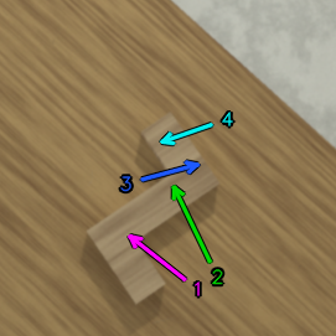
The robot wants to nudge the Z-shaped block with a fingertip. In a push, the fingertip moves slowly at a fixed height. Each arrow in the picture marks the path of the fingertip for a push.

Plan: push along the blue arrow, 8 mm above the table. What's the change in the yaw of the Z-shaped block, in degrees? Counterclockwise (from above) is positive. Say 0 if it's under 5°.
-18

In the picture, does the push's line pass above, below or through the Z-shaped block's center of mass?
Above it

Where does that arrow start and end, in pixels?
From (142, 179) to (197, 164)
